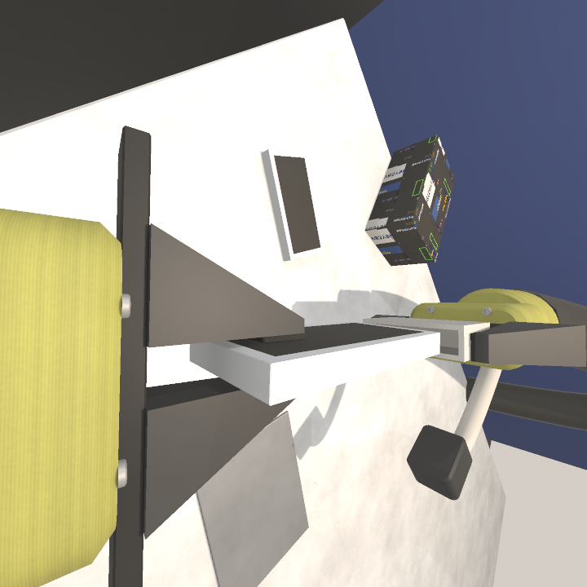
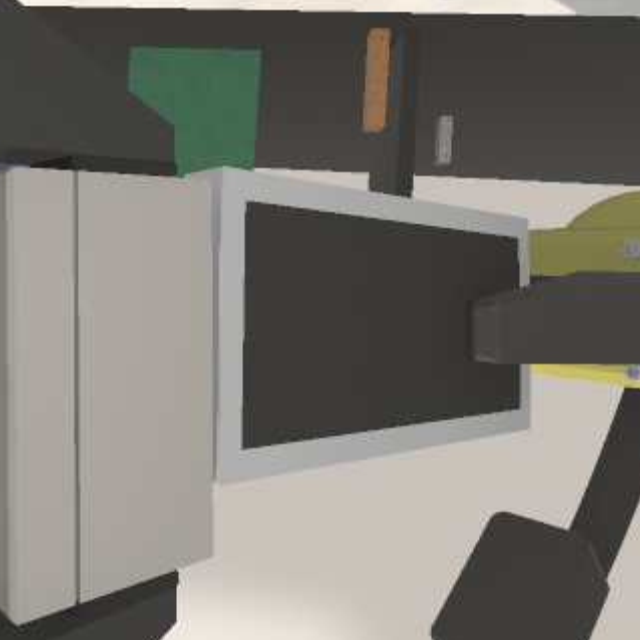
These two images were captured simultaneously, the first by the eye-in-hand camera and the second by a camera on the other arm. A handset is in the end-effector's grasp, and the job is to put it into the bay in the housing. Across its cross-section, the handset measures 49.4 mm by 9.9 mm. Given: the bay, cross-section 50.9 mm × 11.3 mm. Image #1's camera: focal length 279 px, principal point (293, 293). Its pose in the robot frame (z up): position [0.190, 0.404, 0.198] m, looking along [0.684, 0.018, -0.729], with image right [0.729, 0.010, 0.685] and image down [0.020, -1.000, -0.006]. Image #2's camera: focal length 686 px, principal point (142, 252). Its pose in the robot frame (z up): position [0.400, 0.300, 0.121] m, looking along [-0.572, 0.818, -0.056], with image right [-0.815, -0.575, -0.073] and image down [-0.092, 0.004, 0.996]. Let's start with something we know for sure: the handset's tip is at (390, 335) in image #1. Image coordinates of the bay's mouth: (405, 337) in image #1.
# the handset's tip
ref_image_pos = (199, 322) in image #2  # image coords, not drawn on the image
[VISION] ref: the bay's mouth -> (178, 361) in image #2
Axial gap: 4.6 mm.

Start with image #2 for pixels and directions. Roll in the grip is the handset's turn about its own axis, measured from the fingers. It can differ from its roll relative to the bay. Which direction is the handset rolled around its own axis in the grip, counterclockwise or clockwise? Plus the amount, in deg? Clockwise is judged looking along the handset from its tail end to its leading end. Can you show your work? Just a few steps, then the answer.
Across its leading end, its midline runs from (196, 478) to (202, 170)
Square in the fingers, that would run from (191, 477) to (206, 169)
So it's rolled about 3° clockwise
Final answer: 3 degrees clockwise

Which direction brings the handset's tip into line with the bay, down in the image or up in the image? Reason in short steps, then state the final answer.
Leading end at (199, 322), bay at (178, 361)
Gap along the axis ≈ 4.6 mm
Pushed straight in, it lands at (176, 324)
Its miss has a component of 37.3 px up in the image
Scale that way ≈ 6.44 px/mm
Offset = 37.3 / 6.44 = 5.8 mm
Final answer: down

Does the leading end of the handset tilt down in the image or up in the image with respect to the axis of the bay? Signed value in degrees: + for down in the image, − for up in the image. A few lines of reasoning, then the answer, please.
Leading end at (199, 322)
50 mm back along its center line: (390, 322)
If it were straight, that would be at (389, 305)
The difference has a component of 16.7 px down in the image
At about 4.98 px/mm, that's 16.7 / 4.98 = 3.4 mm
Its tail end leans asin(3.4 / 50) = 4° that way, so its leading end points up in the image
Final answer: -4

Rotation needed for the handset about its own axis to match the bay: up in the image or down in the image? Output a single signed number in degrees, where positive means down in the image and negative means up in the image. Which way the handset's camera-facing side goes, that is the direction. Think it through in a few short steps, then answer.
Across its leading end, its midline runs from (196, 478) to (202, 170)
Matched to the bay, that would run from (191, 477) to (206, 169)
So it's rolled about 3° up in the image
Final answer: 3
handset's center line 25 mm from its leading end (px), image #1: (362, 339)
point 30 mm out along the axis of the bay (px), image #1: (369, 341)
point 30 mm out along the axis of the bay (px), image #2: (309, 344)
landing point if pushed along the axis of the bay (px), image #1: (395, 334)
